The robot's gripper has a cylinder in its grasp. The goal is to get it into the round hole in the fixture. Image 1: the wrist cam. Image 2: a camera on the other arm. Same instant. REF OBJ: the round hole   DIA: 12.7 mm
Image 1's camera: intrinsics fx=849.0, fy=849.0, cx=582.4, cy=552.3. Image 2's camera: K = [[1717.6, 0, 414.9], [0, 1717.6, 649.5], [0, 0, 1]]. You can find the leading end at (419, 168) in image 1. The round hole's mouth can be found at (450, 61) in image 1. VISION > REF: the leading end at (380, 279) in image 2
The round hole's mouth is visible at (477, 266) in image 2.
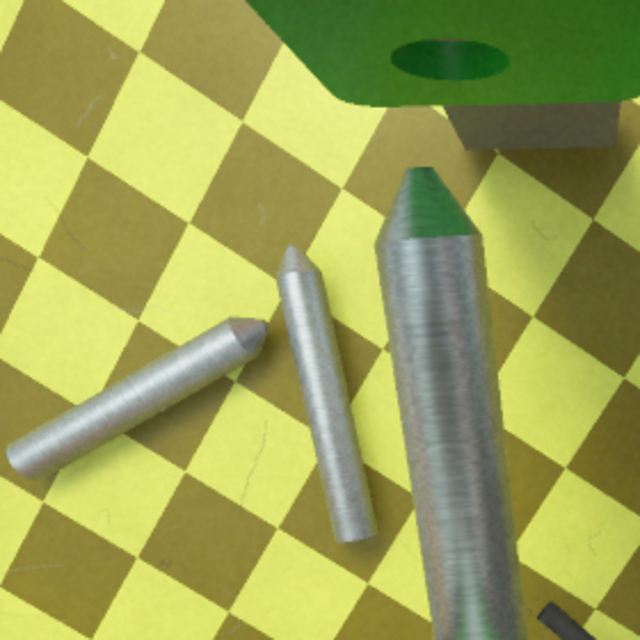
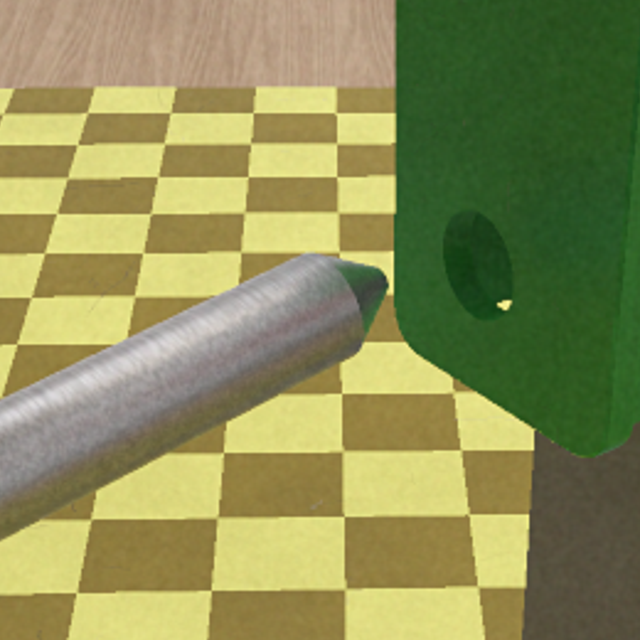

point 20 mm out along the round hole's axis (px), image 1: (460, 257)
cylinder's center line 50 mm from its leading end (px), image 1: (474, 588)
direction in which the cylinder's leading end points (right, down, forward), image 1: [-0.08, -0.94, -0.33]
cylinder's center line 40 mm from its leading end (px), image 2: (74, 433)
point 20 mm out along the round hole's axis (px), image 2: (330, 312)
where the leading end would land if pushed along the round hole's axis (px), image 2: (455, 256)
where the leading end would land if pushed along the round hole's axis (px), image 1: (413, 63)
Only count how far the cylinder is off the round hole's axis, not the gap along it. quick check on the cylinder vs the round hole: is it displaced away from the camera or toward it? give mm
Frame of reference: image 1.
away from the camera, 1 mm
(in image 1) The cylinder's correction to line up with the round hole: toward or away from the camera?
Toward
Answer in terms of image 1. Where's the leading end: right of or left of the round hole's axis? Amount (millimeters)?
left, 4 mm
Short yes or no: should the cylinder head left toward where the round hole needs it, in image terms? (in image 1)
No
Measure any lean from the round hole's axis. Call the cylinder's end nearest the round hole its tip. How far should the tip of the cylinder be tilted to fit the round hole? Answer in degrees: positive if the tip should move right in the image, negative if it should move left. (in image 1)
+4°
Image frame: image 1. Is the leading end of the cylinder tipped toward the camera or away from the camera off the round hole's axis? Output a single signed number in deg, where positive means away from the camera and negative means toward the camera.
-7
